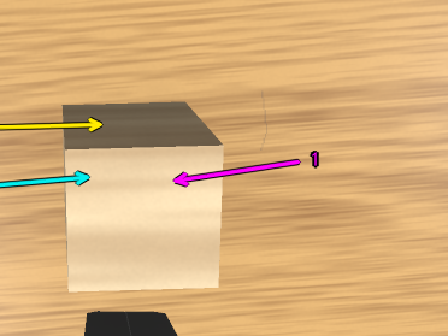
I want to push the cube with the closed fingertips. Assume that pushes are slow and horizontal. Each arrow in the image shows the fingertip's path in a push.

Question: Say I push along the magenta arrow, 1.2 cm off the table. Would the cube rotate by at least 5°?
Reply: No

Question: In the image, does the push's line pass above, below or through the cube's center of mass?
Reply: Through it

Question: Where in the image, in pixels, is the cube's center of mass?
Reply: (132, 187)

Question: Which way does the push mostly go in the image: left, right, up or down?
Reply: left
